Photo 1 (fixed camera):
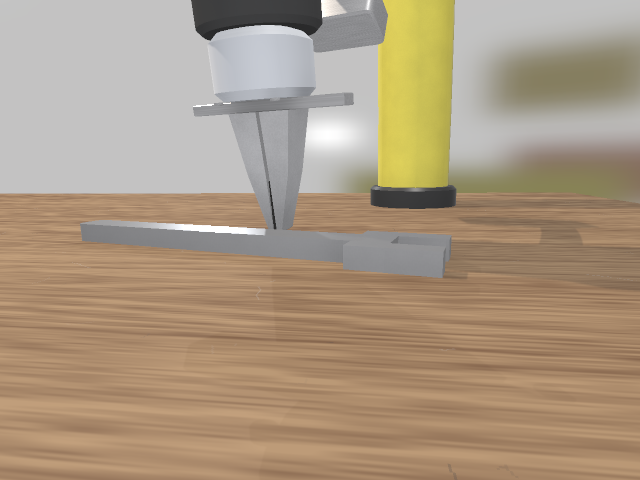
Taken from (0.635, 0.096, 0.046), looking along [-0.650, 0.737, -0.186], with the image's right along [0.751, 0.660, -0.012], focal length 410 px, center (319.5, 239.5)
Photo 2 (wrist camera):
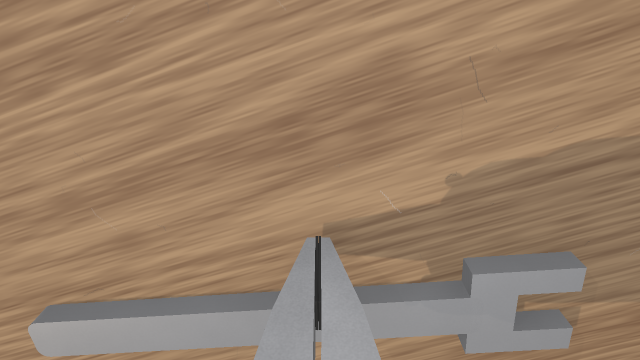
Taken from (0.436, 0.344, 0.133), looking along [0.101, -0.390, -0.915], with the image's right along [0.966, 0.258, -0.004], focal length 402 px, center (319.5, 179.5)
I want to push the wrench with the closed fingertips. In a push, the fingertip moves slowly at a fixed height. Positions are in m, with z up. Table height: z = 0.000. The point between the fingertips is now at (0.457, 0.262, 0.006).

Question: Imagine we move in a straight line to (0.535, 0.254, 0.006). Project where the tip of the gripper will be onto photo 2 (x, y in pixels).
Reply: (500, 308)

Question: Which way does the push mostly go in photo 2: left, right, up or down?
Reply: right

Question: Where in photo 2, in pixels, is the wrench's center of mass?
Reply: (323, 314)

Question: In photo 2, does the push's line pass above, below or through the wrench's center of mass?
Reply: Above it

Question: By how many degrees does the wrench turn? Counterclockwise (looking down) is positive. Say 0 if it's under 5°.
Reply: -9
